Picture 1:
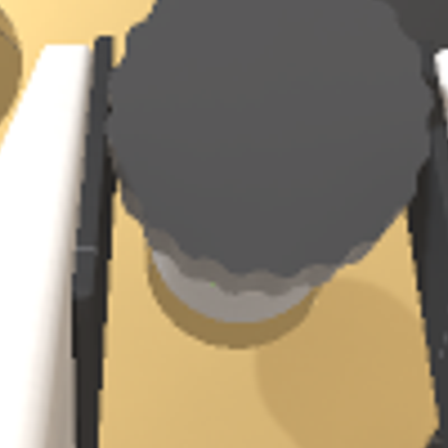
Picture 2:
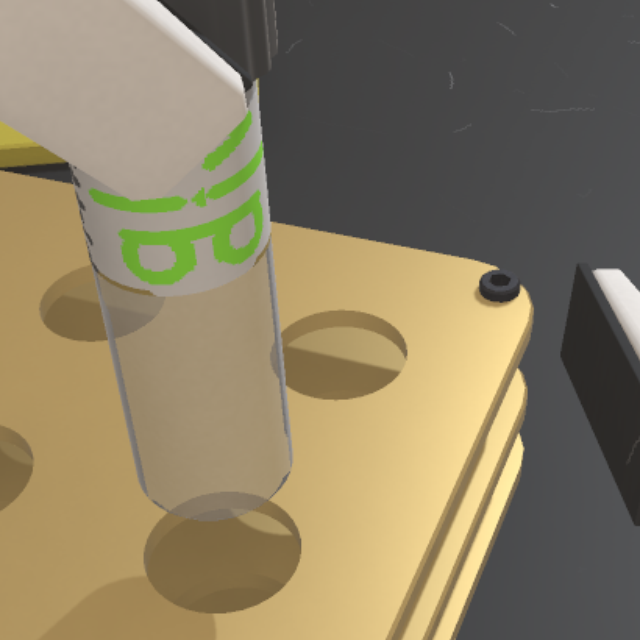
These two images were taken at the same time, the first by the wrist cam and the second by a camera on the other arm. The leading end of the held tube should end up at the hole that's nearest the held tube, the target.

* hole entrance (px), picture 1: [236, 257]
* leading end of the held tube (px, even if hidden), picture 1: [240, 234]
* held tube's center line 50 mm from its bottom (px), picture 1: [264, 135]
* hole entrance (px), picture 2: [222, 549]
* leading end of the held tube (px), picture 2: [215, 467]
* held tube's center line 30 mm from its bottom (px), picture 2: [177, 221]
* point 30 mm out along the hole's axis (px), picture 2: [188, 333]
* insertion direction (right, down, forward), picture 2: [0.09, 0.74, 0.66]
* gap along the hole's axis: 12.4 mm
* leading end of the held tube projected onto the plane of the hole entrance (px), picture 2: [228, 549]
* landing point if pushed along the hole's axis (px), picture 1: [236, 251]
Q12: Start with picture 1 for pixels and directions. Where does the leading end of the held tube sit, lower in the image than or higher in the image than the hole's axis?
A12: higher
